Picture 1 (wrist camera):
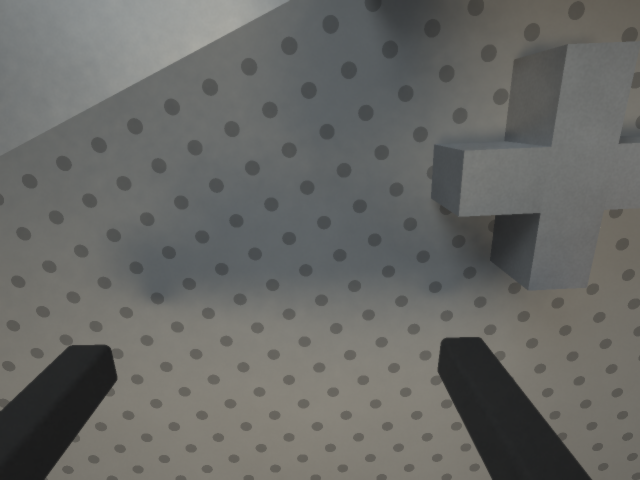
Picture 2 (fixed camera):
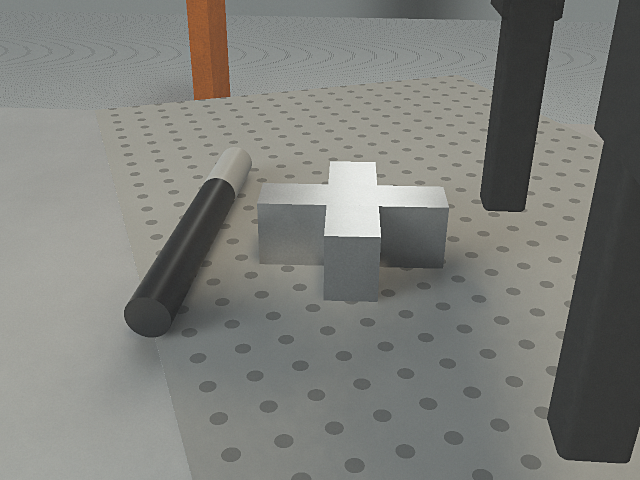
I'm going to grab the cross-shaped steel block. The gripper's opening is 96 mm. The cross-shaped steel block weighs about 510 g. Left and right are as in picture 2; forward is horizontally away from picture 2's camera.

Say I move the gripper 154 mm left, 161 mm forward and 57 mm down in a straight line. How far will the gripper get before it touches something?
About 60 mm
